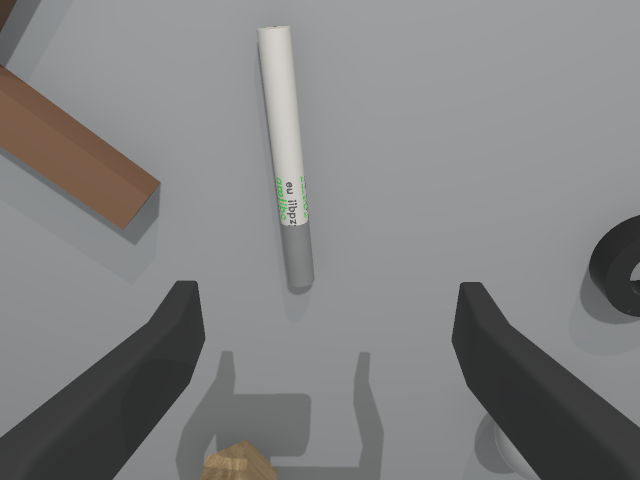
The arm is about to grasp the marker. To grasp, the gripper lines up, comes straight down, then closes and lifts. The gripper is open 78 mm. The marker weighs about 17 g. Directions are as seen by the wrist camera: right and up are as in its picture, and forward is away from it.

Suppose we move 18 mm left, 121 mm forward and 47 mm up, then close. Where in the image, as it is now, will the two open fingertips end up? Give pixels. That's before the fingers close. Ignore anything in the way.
[222, 195] and [361, 195]

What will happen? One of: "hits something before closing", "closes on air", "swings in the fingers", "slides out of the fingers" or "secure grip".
secure grip
